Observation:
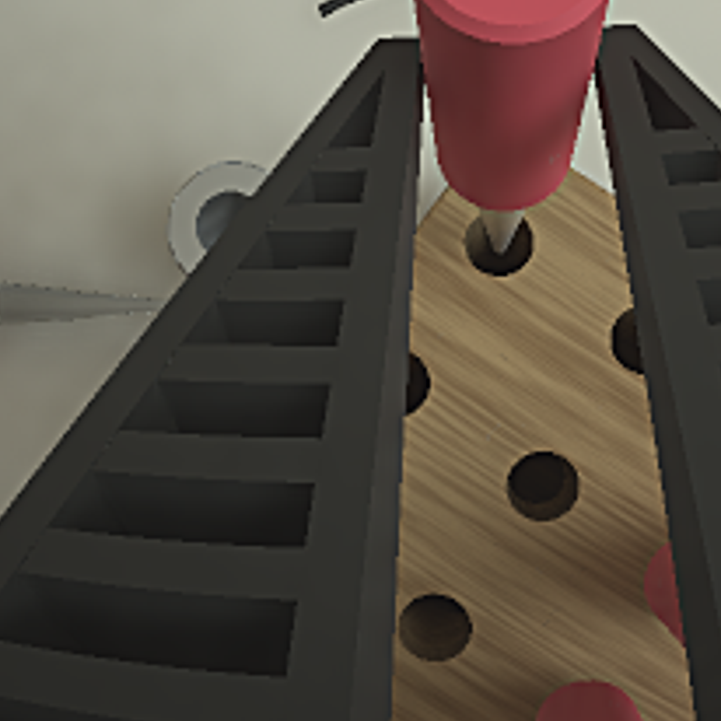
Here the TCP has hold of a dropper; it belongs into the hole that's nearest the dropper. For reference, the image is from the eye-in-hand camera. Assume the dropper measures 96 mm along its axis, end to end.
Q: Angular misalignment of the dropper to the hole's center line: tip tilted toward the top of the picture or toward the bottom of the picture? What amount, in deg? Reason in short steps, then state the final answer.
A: Tip at x=499, y=246
50 mm back along its center line: x=504, y=146
If it were straight, that would be at x=493, y=162
The difference has a component of 15.9 px toward the top of the picture
At about 7.88 px/mm, that's 15.9 / 7.88 = 2.0 mm
Its upper end leans asin(2.0 / 50) = 2° that way, so its tip points toward the bottom of the picture
Answer: 2° down
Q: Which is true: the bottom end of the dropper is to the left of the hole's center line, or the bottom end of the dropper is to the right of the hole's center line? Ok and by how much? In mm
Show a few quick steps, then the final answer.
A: Tip at x=499, y=246, hole at x=499, y=242
Gap along the axis ≈ 0.2 mm
Pushed straight in, it lands at x=499, y=246
Its miss has a component of 0.7 px to the right
Scale that way ≈ 5.9 px/mm
Offset = 0.7 / 5.9 = 0.1 mm
Answer: 0.1 mm right
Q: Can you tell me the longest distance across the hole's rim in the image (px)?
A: 70
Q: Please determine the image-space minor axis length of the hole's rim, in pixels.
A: 67
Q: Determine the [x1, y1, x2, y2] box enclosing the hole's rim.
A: [464, 208, 534, 276]
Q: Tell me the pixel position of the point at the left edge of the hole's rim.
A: x=464, y=242
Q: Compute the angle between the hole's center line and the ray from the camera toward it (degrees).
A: 12
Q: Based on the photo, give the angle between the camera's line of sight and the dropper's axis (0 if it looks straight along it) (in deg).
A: 14
